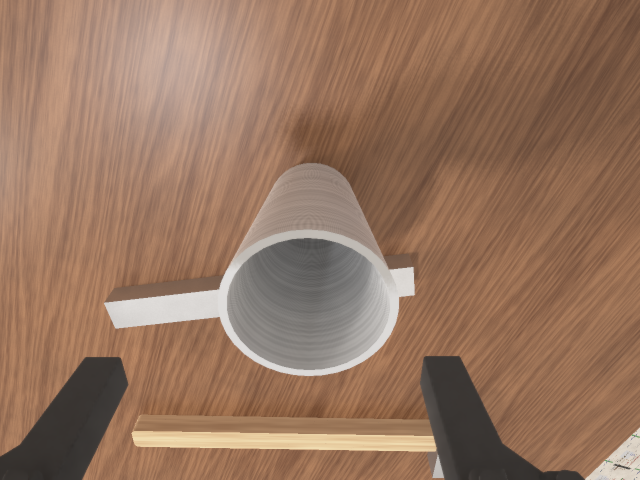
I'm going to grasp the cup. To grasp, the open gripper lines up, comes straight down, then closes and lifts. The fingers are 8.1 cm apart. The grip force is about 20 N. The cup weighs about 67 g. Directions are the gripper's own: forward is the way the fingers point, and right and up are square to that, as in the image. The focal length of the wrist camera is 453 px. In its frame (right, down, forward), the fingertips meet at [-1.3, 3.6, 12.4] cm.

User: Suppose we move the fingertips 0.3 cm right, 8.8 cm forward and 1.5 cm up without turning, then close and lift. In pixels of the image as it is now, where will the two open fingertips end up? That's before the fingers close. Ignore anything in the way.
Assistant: [201, 196] and [391, 195]

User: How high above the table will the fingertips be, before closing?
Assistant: 7.1 cm

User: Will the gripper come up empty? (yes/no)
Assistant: yes

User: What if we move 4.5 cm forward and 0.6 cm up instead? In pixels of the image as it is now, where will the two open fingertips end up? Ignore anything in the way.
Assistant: [170, 264] and [399, 264]

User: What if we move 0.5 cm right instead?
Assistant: [144, 371] and [441, 370]
